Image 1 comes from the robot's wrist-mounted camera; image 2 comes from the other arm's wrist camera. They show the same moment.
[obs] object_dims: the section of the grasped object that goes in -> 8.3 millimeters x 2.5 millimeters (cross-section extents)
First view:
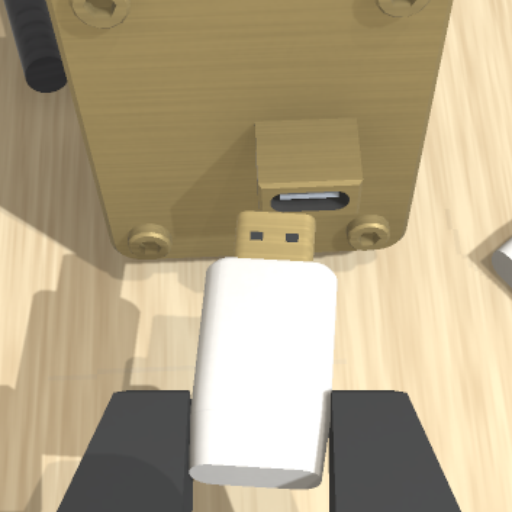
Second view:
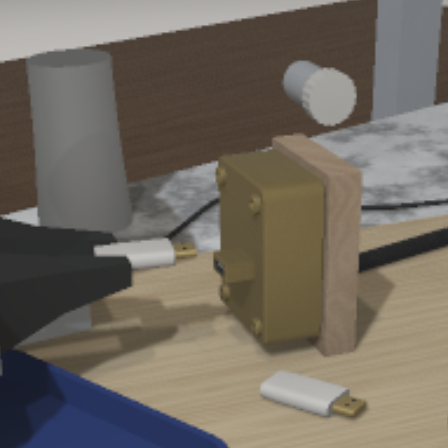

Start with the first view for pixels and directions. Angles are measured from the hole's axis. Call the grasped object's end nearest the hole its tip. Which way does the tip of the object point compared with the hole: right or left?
Right
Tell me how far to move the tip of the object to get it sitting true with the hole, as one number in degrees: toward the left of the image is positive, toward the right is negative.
6.7°
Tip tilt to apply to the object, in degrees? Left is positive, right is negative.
+6.7°
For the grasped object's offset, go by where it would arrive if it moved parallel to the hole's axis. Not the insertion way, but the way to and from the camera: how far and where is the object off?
5.4 mm too close to the camera
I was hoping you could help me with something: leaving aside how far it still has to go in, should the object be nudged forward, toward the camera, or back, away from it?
back
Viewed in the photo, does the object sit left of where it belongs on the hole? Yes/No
Yes
